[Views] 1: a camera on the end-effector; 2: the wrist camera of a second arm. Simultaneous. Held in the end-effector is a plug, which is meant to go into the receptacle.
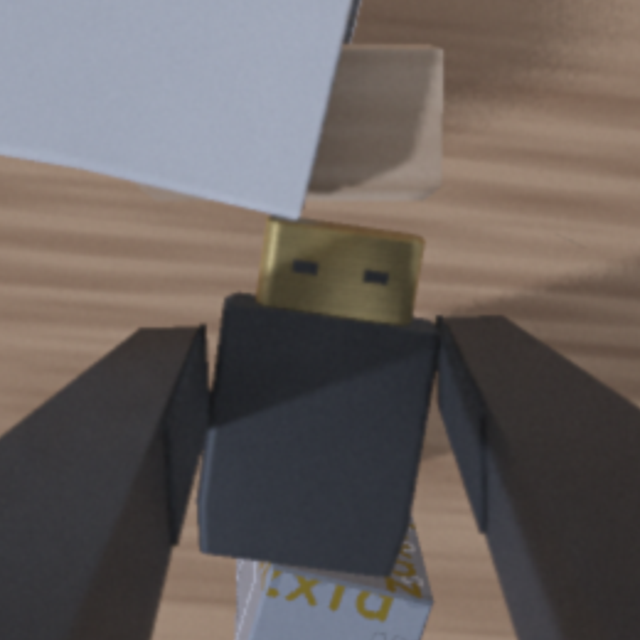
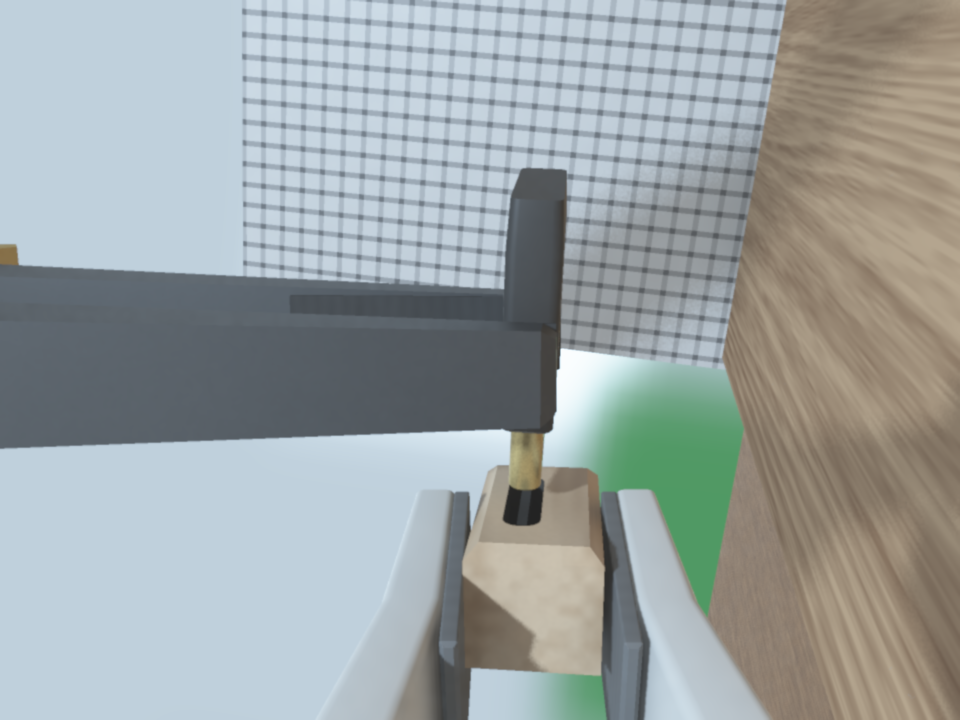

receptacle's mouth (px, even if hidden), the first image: (294, 194)
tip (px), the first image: (346, 227)
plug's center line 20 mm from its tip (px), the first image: (320, 398)
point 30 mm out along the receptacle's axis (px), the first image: (295, 456)
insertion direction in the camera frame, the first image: [0.00, -0.98, -0.19]
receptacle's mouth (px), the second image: (524, 499)
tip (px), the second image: (527, 460)
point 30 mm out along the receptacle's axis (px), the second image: (527, 281)
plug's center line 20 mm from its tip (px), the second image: (533, 327)
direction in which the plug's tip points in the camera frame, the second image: [-0.02, 0.93, 0.36]
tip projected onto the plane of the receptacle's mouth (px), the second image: (527, 484)
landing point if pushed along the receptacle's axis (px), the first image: (346, 194)

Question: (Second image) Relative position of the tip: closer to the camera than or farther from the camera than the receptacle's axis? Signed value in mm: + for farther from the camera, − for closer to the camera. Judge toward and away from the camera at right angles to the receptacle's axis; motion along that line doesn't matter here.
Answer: 6

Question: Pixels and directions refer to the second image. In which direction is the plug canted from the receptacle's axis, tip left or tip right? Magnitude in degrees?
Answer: 1.8 deg left

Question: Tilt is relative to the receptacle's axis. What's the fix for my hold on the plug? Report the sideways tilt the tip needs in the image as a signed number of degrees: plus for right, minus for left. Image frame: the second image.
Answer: 1.8°

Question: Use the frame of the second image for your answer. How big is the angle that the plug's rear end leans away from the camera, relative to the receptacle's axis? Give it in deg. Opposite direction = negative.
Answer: -8.5

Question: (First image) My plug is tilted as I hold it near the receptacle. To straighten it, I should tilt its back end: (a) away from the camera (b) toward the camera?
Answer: b

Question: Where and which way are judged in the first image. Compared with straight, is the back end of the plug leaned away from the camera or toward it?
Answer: Away from the camera
